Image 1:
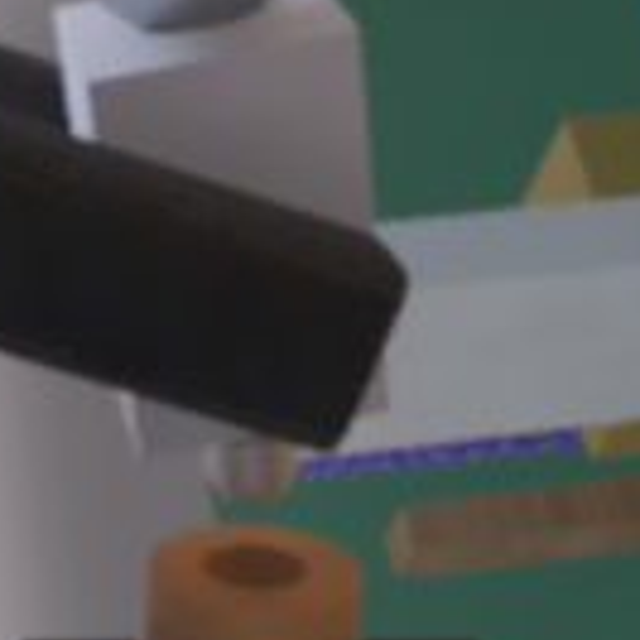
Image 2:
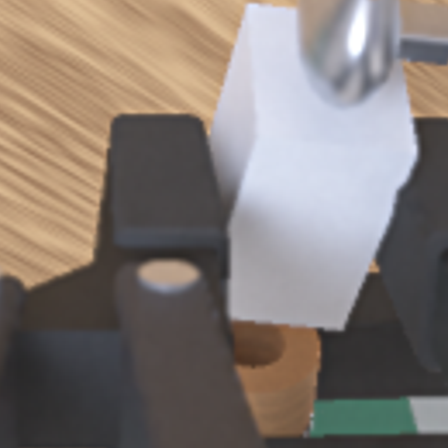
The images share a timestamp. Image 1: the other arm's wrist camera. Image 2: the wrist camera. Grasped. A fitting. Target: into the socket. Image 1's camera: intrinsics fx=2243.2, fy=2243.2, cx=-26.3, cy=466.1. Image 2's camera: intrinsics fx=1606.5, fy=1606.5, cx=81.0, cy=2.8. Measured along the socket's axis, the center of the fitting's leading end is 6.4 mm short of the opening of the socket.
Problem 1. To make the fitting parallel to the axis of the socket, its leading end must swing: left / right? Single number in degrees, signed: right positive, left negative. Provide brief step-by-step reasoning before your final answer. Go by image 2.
Leading end at (249, 300)
30 mm back along its center line: (313, 119)
If it were straight, that would be at (267, 79)
The difference has a component of 48.5 px right
At about 10.16 px/mm, that's 48.5 / 10.16 = 4.8 mm
Its tail end leans asin(4.8 / 30) = 9° that way, so its leading end points left
Answer: 9
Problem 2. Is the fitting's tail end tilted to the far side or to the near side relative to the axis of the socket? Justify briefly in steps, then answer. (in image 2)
Leading end at (249, 300)
30 mm back along its center line: (313, 119)
If it were straight, that would be at (267, 79)
The difference has a component of 29.2 px to the near side
At about 5.86 px/mm, that's 29.2 / 5.86 = 5.0 mm
Its tail end leans asin(5.0 / 30) = 10° that way, so its leading end points to the far side
Answer: near side
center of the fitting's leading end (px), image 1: (255, 484)
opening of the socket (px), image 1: (254, 566)
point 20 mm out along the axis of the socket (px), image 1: (270, 310)
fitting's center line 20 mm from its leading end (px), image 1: (226, 240)
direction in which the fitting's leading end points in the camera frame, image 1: [0.16, 0.85, 0.49]
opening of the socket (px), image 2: (249, 341)
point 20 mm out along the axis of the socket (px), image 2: (261, 204)
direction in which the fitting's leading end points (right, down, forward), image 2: [-0.14, 0.72, 0.68]
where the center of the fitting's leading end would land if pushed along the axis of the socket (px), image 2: (246, 342)
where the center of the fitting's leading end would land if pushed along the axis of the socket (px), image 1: (250, 563)
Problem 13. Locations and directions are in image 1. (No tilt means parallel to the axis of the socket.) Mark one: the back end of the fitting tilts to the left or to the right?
left
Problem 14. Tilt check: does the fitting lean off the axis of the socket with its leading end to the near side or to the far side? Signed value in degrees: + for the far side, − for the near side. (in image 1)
10
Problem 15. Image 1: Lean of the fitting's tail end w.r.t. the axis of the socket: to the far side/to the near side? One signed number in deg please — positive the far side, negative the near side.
-10
